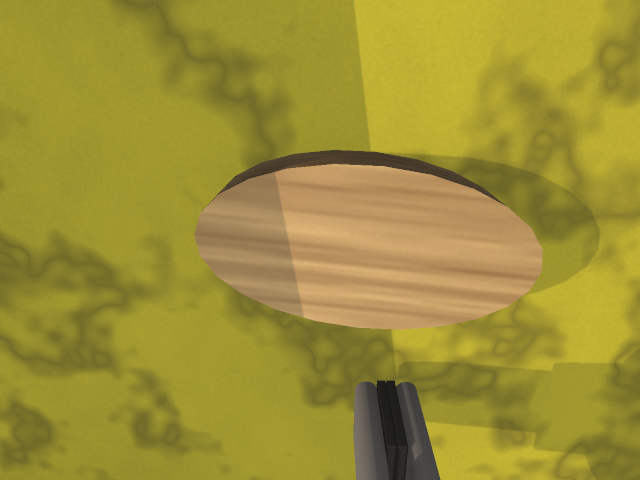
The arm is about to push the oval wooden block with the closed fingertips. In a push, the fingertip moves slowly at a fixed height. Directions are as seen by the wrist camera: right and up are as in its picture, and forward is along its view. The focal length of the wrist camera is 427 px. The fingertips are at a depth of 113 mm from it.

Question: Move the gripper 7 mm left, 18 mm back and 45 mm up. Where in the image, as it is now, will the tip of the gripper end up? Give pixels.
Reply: [363, 242]

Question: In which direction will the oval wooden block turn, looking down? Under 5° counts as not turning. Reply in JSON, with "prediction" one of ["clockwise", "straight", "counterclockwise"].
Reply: {"prediction": "straight"}
